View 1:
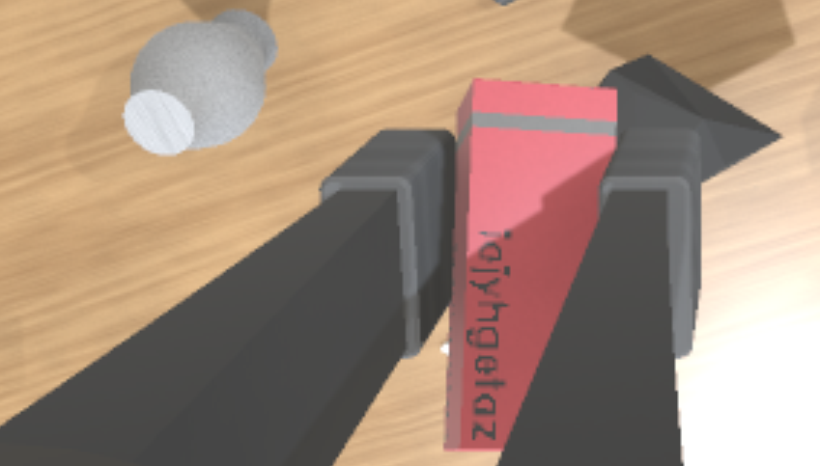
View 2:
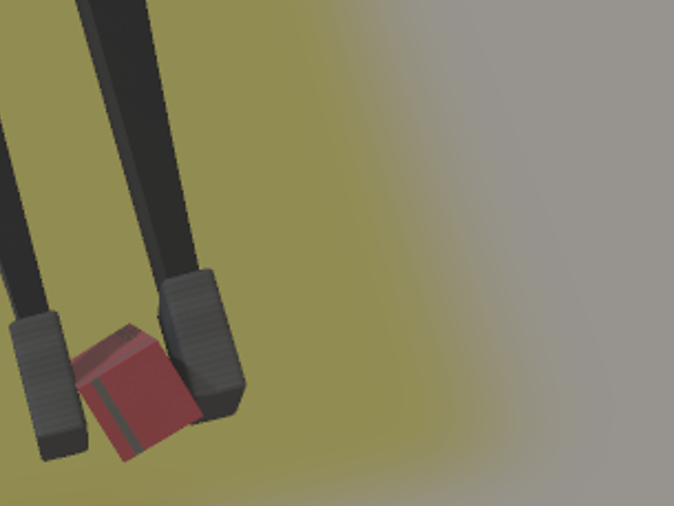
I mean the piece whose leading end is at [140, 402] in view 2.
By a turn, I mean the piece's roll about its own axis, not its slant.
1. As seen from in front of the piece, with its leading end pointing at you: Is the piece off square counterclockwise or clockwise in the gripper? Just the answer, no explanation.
Counterclockwise

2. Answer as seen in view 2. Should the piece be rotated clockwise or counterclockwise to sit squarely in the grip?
Clockwise

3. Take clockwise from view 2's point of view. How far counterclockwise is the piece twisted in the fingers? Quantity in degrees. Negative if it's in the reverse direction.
+18
